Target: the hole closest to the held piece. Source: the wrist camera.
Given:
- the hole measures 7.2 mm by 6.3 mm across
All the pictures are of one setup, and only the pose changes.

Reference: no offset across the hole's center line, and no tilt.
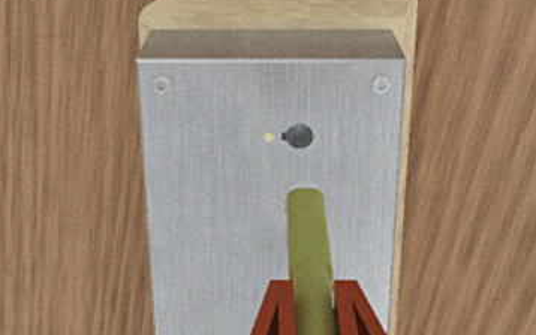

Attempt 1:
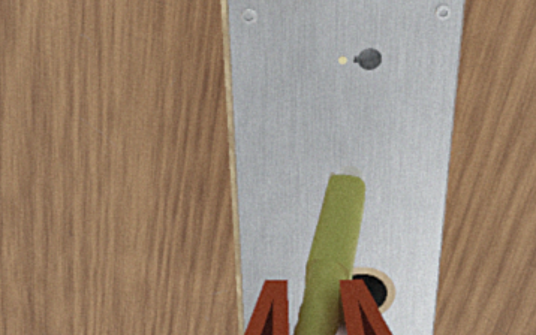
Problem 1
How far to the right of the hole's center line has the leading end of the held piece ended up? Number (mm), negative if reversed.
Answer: -9.5
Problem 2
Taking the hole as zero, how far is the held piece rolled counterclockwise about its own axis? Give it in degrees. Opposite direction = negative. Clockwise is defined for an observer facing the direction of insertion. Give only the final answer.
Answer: -1.2
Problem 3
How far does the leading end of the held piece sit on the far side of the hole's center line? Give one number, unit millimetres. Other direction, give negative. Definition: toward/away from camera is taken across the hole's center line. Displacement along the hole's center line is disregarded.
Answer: -3.0
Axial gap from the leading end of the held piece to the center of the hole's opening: 52.8 mm

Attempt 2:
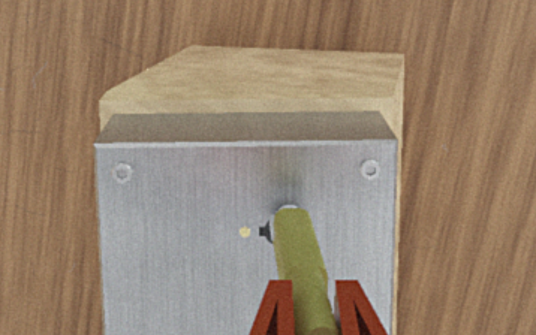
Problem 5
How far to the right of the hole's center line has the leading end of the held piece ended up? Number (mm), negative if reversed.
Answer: 2.0
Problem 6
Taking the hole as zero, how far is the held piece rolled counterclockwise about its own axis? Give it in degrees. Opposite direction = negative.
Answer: -2.4
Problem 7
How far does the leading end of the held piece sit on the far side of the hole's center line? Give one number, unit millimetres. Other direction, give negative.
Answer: -3.2
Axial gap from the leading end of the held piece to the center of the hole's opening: 1.8 mm

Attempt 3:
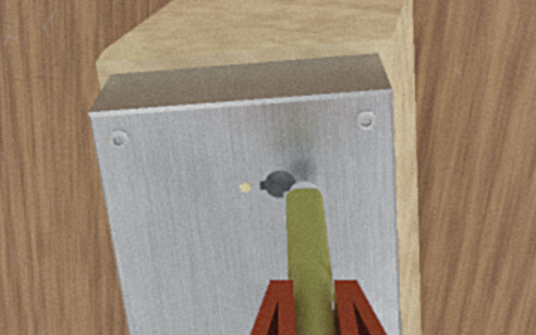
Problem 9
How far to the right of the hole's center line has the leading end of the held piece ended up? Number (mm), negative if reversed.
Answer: 4.5
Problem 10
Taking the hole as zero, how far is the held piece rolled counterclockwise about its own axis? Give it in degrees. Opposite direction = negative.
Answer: -0.3
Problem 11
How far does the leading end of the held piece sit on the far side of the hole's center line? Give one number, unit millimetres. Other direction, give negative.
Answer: -0.4
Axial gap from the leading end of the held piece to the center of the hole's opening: 4.8 mm

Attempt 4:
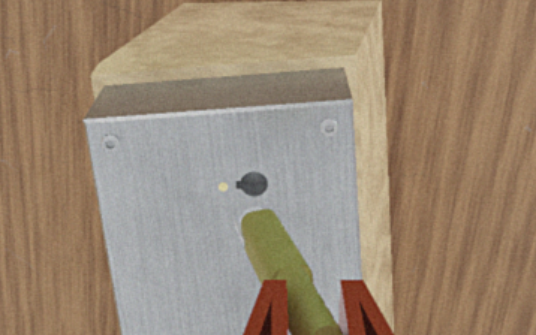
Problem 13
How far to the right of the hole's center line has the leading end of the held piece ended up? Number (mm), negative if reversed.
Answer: 0.4
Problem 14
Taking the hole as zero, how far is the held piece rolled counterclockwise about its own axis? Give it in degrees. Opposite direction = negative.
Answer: 1.6
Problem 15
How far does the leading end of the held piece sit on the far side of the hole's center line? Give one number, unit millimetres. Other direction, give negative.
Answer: -4.1
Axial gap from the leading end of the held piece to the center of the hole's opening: 22.5 mm

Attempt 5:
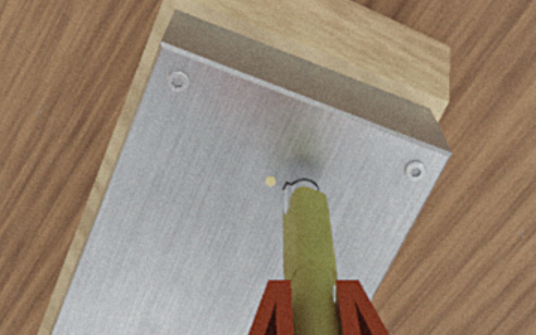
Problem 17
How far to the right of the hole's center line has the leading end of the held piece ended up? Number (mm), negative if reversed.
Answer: 0.0
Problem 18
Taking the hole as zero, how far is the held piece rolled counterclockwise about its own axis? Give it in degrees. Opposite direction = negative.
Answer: 0.0
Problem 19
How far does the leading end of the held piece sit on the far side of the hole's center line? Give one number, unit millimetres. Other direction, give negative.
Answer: 0.0
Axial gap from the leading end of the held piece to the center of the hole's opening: 0.4 mm
